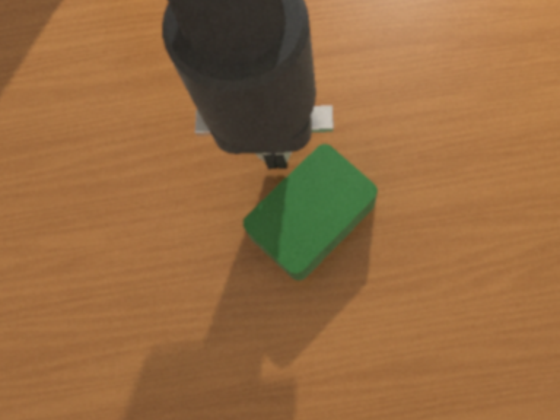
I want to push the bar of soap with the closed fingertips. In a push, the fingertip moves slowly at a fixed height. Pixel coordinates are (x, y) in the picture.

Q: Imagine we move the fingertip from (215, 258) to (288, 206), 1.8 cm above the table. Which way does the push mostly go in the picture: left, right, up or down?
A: right

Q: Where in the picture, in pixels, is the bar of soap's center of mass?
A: (311, 212)

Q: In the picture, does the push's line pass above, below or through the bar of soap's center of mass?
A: Above it

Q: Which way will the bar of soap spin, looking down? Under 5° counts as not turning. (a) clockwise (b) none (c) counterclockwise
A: a
